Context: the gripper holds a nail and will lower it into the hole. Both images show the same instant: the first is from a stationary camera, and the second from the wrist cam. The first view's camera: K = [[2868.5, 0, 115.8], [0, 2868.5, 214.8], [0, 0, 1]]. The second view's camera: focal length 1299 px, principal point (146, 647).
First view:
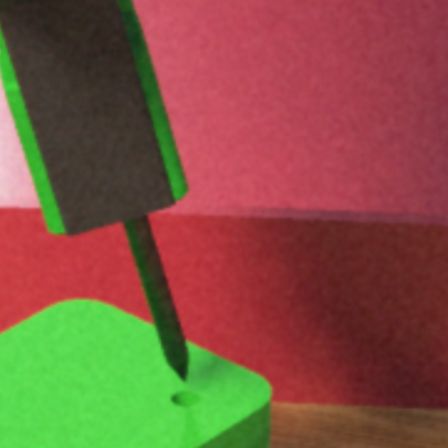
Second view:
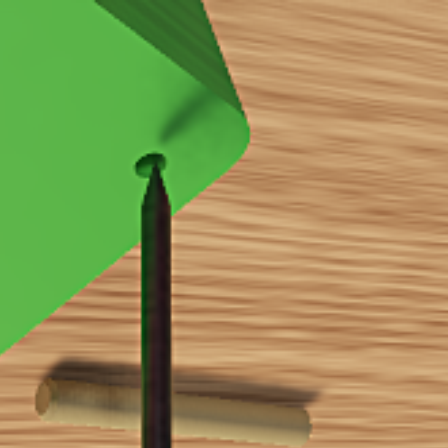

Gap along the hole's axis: 1.3 mm
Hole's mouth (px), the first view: (185, 399)
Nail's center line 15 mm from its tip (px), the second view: (156, 324)
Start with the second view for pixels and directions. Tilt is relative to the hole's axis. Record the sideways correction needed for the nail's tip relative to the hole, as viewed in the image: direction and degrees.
Left, 17°
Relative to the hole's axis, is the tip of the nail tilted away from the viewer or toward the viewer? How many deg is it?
13° toward
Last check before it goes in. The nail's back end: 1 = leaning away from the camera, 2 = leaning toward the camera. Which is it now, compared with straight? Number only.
1
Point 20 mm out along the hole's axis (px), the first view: (187, 234)
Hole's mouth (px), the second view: (150, 165)
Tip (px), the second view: (155, 163)
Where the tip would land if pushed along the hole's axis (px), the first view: (184, 391)
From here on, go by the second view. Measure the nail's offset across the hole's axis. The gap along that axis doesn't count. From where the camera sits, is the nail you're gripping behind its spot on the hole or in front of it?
In front
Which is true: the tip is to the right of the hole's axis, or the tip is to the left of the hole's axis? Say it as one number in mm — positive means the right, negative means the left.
0.5
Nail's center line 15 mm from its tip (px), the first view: (156, 289)
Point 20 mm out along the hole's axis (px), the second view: (210, 342)
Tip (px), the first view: (184, 381)
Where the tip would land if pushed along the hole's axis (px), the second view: (152, 152)
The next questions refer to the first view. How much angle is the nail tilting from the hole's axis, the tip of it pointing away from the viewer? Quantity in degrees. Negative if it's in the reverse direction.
18
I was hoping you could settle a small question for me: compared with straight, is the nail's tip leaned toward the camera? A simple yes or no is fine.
No
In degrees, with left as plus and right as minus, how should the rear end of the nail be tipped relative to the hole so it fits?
-12°
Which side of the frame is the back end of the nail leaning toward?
Left
